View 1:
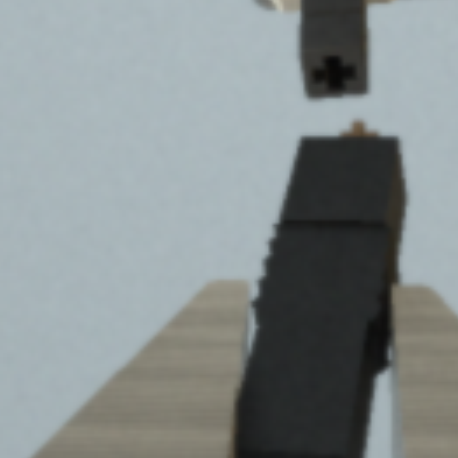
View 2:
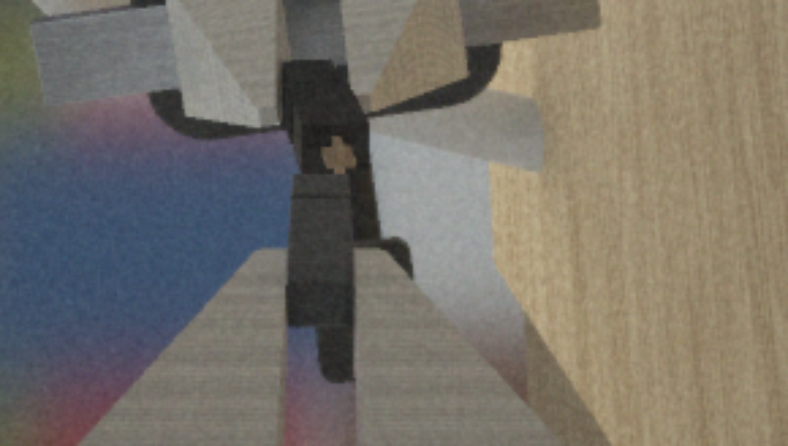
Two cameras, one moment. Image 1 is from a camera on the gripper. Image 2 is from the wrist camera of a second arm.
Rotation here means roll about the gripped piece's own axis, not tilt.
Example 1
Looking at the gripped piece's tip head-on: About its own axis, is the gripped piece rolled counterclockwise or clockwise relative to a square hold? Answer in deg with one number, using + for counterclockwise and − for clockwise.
-9
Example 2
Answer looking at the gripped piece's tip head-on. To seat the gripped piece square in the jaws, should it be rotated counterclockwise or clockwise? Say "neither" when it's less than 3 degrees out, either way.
Counterclockwise
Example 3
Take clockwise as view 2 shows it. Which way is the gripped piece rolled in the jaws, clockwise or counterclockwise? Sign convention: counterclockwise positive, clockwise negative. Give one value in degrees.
-9
